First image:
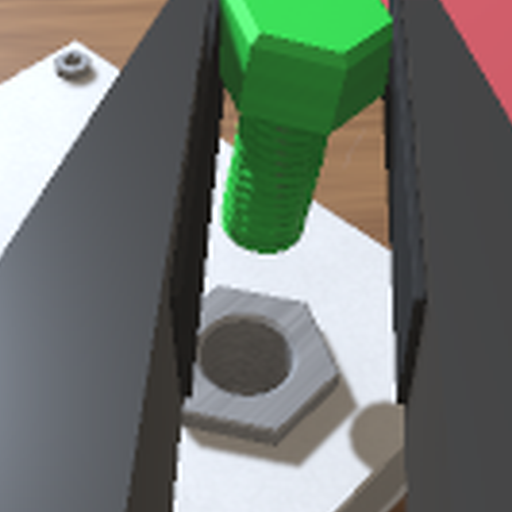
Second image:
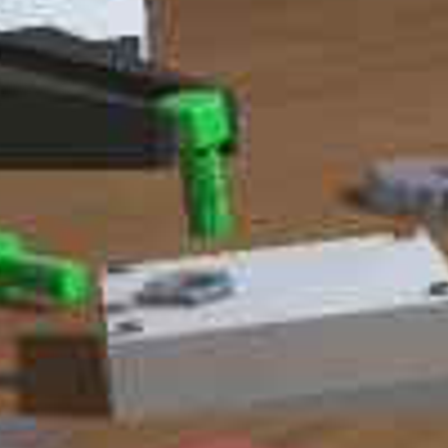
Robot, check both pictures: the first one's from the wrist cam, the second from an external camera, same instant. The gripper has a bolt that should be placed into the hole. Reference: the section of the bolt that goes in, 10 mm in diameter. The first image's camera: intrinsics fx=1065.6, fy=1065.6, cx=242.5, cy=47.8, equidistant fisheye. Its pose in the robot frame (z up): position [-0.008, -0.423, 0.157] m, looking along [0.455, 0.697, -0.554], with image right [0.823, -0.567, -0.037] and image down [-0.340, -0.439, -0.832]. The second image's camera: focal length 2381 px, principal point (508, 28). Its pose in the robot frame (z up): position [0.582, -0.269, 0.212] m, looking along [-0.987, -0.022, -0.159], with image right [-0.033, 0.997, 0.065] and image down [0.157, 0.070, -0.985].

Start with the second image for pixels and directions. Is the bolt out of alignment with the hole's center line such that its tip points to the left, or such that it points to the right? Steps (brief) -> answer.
Tip at (209, 231)
30 mm back along its center line: (190, 109)
If it were straight, that would be at (197, 106)
The difference has a component of 7.9 px to the left
At about 4.37 px/mm, that's 7.9 / 4.37 = 1.8 mm
Its tail end leans asin(1.8 / 30) = 3° that way, so its tip points to the right
=> Right
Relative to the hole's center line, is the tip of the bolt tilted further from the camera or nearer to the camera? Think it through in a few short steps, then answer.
If it were straight, the bolt would be seen about 75° from end-on
It's seen about 72° from end-on
Its tail end leans 75 - 72 = 3° nearer to the camera, so its tip points further from the camera
=> Further
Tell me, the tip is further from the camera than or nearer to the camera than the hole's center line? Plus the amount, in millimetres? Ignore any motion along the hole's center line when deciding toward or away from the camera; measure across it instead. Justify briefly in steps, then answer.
The second image: tip at (209, 231), hole at (189, 282)
The first image: tip at (261, 223), hole at (246, 354)
Let g be the gap along the axis, d the offset away from the second image's camera, and s the offset to the right in the second image
s ≈ 5.7 mm
In the second image it looks 11.2 mm out along the axis: 0.96 g + 0.28 d = 11.2
In the first image it looks 15.2 mm out along the axis: 0.57 g - 0.63 d + 0.52 s = 15.2
Solving: g = 13.7 mm, d = -7.0 mm
=> Nearer, 7.0 mm
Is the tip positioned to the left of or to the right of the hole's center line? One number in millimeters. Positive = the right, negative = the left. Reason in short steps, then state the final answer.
Tip at (209, 231), hole at (189, 282)
Gap along the axis ≈ 13.7 mm
Pushed straight in, it lands at (214, 287)
Its miss has a component of 24.3 px to the right
Scale that way ≈ 4.28 px/mm
Offset = 24.3 / 4.28 = 5.7 mm
=> +5.7
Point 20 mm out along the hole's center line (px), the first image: (258, 246)
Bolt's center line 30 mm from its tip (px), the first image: (309, 18)
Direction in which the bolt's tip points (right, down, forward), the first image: [-0.14, 0.77, 0.62]
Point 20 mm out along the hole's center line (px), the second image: (181, 200)
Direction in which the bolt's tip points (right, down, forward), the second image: [0.12, 0.96, 0.25]
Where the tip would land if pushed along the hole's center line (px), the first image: (253, 296)
